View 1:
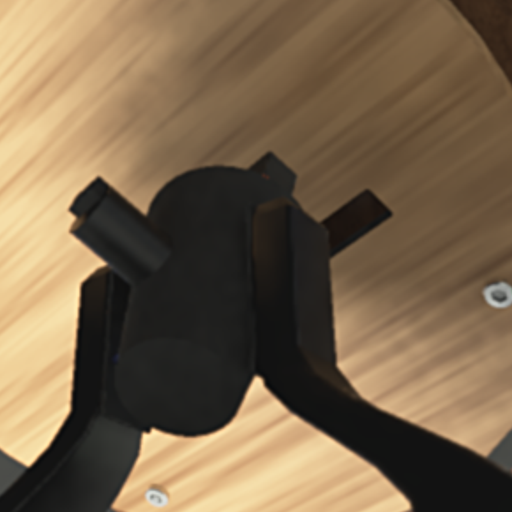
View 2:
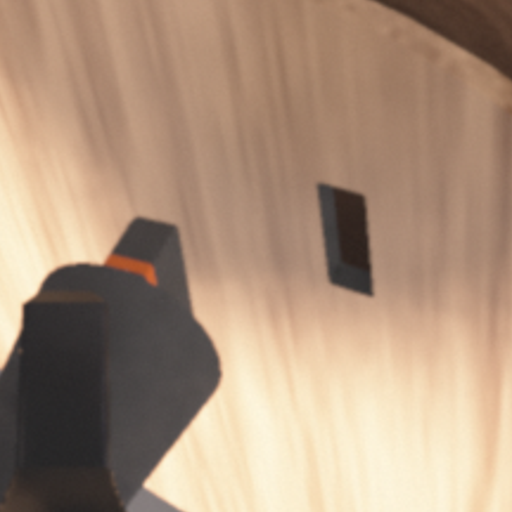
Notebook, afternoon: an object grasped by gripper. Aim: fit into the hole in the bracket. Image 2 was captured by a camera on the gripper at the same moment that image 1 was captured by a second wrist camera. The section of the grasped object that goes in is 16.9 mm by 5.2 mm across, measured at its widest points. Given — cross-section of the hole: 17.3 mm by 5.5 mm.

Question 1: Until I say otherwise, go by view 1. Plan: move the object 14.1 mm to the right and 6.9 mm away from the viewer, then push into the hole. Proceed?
Not yet. Tilt the object's rear end 7° to the left, pivoting on its leading end. Then make that move, and guide it straight in.
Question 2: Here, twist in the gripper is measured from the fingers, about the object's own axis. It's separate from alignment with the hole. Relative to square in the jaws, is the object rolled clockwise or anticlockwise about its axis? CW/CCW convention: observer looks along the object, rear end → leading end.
anticlockwise
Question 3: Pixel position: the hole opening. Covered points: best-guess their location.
(338, 231)
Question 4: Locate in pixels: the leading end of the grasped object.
(242, 195)
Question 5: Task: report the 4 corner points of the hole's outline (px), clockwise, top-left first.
(285, 246), (367, 187), (394, 214), (311, 272)
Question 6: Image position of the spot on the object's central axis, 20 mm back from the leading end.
(210, 289)
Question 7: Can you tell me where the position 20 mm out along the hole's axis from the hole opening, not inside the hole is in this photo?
(303, 316)
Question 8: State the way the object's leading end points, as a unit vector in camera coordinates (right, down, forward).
[0.21, -0.46, 0.86]
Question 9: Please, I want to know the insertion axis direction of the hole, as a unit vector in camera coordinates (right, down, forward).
[0.32, -0.43, 0.84]
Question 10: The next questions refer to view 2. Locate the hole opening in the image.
(346, 241)
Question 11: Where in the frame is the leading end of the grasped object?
(166, 272)
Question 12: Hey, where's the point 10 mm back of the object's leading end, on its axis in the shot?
(126, 338)
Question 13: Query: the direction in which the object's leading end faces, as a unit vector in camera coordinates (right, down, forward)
[0.46, -0.65, 0.61]
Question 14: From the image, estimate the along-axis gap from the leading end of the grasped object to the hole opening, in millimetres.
11.8
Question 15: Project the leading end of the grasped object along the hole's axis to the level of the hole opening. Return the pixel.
(218, 197)
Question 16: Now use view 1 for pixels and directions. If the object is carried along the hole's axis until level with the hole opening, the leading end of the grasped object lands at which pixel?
(267, 152)
